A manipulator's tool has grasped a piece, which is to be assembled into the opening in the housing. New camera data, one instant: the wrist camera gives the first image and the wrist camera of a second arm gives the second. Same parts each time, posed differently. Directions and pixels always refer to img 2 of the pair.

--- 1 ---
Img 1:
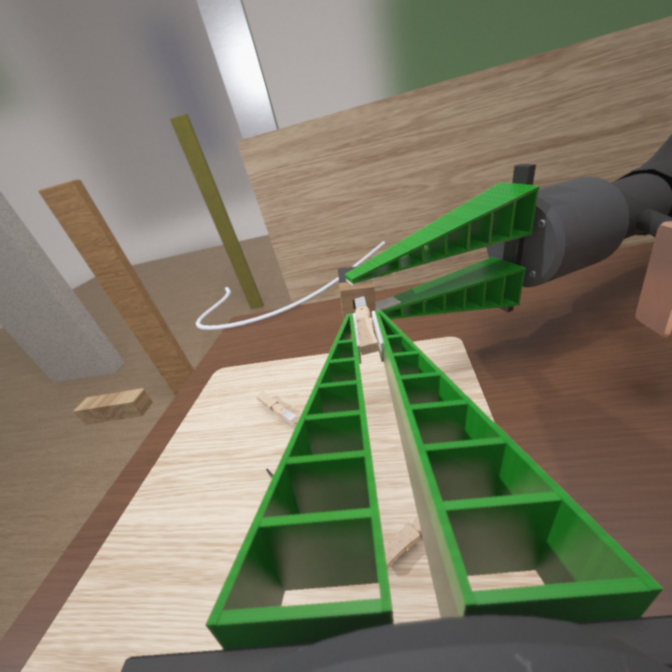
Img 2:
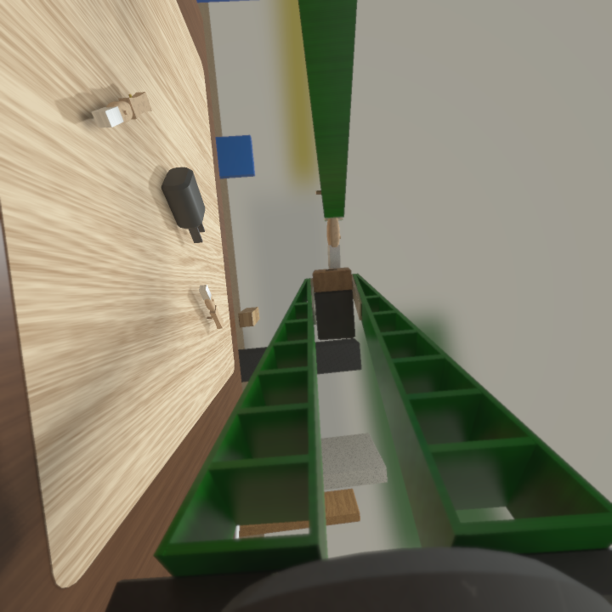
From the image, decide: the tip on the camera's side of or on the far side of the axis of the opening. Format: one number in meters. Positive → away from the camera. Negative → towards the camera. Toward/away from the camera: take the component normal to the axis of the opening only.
-0.001

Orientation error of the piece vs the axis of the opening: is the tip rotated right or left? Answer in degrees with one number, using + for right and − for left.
-2

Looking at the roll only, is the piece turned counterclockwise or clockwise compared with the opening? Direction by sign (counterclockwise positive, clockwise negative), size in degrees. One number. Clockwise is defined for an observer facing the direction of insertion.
+11

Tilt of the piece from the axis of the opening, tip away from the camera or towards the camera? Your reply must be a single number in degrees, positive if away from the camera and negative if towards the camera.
-1

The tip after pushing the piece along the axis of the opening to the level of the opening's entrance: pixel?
(334, 269)

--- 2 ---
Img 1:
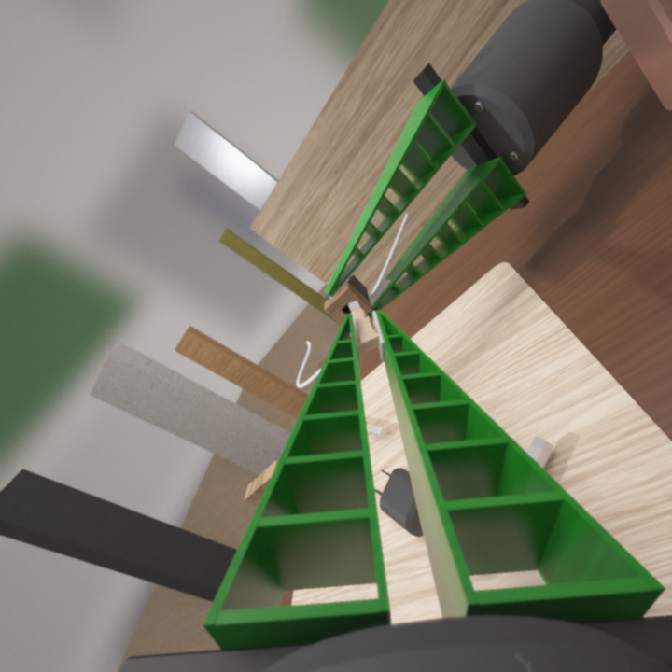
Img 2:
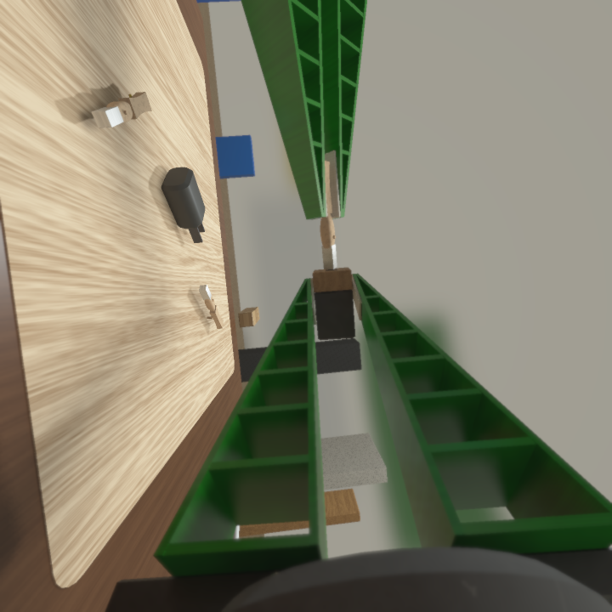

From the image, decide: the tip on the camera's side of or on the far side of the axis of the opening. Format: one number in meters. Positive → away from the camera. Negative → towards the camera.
-0.004

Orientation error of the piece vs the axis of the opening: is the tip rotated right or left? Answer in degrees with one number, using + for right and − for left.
0

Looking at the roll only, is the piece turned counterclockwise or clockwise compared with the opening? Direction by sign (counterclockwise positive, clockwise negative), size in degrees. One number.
-21

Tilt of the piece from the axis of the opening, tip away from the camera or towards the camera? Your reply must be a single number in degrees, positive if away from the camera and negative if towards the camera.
+8

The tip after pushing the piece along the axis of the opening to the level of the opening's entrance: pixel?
(330, 270)
